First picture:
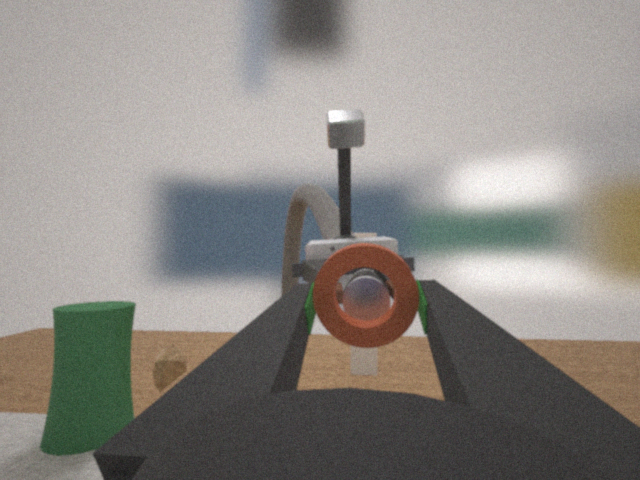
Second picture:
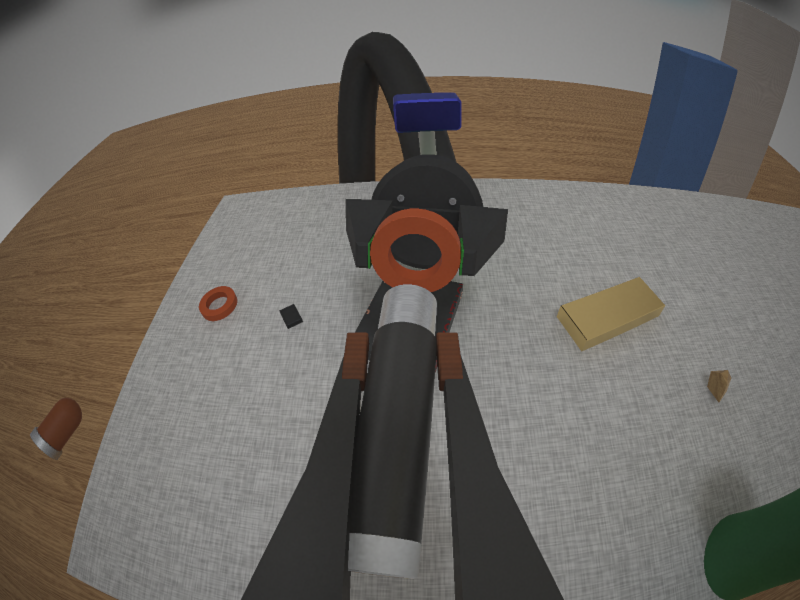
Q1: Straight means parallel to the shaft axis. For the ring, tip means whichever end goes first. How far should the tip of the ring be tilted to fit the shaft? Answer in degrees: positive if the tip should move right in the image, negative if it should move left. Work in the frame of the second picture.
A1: +2°
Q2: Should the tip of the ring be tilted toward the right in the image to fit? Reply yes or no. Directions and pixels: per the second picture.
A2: yes
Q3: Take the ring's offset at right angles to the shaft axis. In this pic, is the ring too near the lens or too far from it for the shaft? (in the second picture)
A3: Too near
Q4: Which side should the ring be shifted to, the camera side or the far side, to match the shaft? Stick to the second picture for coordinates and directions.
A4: The far side, 6.6 mm.
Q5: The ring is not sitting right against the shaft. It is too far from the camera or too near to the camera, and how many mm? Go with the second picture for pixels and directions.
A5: Too near to the camera, by 6.6 mm.
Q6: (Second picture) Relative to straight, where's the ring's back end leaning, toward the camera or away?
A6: It's leaning away from the camera.
